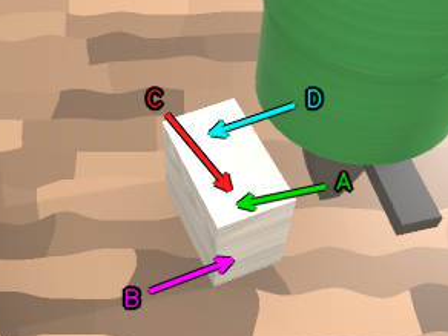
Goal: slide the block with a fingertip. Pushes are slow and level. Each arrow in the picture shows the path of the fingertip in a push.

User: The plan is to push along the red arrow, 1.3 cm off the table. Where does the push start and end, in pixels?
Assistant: From [168, 115] to [228, 188]

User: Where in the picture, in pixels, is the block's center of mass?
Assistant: [223, 194]

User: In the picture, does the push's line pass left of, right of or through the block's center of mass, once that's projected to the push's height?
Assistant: Right of it

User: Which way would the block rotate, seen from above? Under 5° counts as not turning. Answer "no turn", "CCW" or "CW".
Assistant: CW
